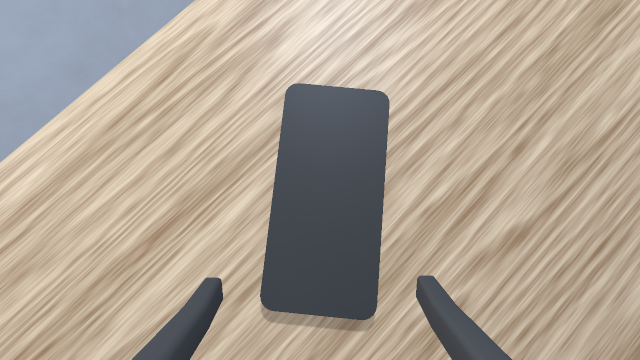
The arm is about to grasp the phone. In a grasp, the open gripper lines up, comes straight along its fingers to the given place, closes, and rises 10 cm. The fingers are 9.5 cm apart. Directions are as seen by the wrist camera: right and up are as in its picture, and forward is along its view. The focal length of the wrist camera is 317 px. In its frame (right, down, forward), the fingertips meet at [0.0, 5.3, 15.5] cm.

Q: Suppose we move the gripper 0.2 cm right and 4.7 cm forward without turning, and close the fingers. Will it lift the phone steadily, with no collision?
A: Yes.

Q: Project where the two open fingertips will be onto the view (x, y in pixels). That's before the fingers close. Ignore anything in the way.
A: [248, 263] and [398, 262]

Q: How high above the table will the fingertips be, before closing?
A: 0.8 cm
